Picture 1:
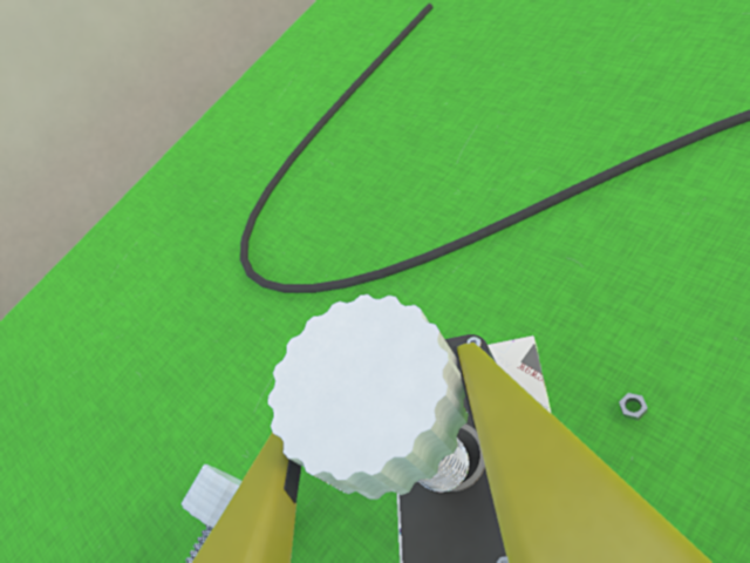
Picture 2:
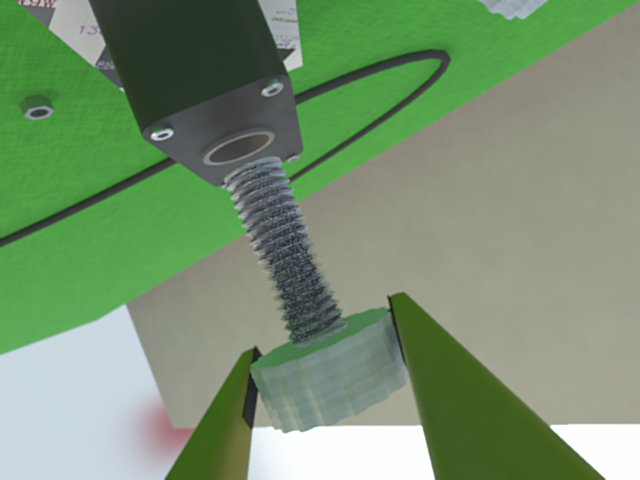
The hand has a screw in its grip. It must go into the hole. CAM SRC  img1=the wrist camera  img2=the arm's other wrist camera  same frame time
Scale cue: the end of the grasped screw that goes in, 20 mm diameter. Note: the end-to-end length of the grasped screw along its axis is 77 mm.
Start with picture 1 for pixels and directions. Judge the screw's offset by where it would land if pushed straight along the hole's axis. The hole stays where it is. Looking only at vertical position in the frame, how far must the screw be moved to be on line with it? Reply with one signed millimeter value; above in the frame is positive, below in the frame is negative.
+5.4 mm

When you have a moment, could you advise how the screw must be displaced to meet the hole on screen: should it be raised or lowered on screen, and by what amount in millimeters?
Raised, 5.4 mm

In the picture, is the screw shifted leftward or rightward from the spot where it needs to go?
It's shifted leftward.

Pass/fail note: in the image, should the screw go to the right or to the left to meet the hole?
To the right

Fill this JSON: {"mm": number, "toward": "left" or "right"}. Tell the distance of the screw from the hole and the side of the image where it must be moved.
{"mm": 1.6, "toward": "right"}
